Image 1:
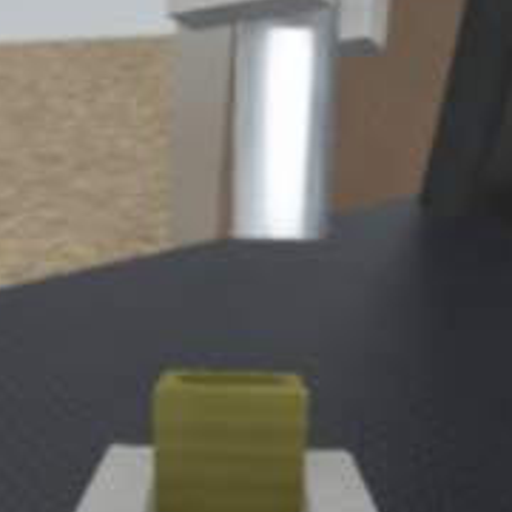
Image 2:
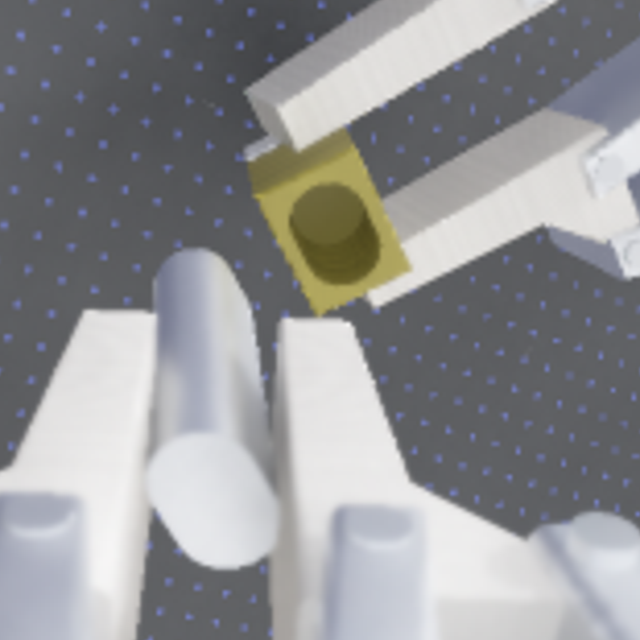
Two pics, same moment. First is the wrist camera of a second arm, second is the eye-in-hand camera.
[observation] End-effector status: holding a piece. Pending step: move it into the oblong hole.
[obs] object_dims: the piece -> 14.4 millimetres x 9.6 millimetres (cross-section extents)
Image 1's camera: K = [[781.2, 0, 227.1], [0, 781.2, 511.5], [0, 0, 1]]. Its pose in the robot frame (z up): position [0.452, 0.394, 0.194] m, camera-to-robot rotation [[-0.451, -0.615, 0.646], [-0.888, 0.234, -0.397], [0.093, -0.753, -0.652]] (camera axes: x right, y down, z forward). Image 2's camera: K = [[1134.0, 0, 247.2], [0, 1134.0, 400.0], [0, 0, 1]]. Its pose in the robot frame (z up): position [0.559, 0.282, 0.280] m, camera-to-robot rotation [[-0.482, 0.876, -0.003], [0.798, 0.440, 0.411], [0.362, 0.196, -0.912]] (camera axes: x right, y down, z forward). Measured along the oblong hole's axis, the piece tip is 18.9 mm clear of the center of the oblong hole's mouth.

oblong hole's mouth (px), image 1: (231, 379)
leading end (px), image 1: (279, 238)
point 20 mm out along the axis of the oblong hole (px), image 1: (235, 225)
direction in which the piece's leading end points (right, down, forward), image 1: [-0.02, 0.95, 0.31]
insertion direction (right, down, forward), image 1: [-0.02, 0.95, 0.31]
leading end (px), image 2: (203, 302)
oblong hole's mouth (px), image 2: (335, 235)
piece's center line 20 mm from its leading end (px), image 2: (207, 372)
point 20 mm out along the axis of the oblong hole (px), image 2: (355, 288)
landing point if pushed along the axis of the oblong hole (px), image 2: (201, 250)
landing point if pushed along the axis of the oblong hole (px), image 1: (274, 364)
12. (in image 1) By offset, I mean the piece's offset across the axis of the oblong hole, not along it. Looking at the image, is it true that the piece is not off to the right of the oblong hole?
No
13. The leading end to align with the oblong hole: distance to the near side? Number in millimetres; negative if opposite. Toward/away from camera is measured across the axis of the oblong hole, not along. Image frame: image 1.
17.5
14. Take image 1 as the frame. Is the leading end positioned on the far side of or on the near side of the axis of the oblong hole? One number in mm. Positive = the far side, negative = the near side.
17.5
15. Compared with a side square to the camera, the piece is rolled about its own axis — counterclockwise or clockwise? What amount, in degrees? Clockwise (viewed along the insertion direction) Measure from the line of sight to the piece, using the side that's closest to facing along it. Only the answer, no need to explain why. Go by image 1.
3.1° counterclockwise
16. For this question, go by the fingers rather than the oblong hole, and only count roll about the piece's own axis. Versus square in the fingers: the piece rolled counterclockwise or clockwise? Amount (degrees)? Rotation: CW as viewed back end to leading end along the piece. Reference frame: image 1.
29.7° counterclockwise
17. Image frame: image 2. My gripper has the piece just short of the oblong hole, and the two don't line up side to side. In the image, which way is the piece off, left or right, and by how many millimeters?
Left, 18.5 mm
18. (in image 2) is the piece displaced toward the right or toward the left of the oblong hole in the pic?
toward the left
